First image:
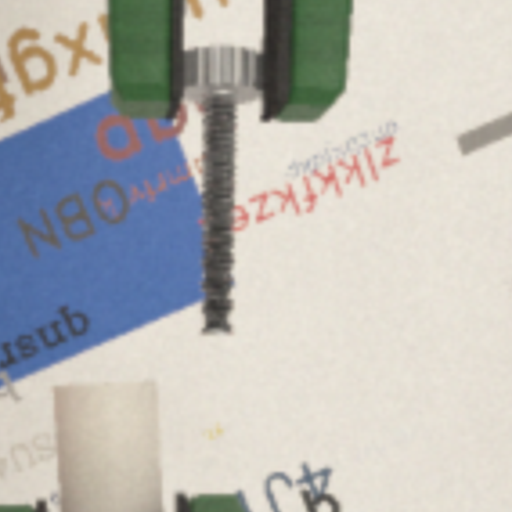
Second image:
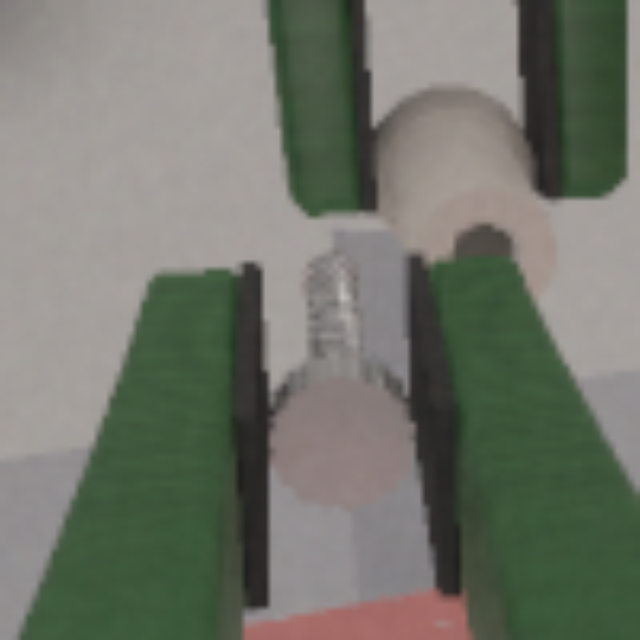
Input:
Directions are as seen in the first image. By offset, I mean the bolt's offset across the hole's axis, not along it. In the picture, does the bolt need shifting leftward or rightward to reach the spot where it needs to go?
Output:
It needs shifting leftward.
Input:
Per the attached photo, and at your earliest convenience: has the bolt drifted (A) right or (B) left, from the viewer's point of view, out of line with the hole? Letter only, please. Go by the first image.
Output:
A
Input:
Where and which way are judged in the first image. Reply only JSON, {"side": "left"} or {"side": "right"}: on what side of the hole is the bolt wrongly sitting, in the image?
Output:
{"side": "right"}
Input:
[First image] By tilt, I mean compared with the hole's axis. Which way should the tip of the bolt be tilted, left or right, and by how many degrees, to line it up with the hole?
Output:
Right, 3 degrees
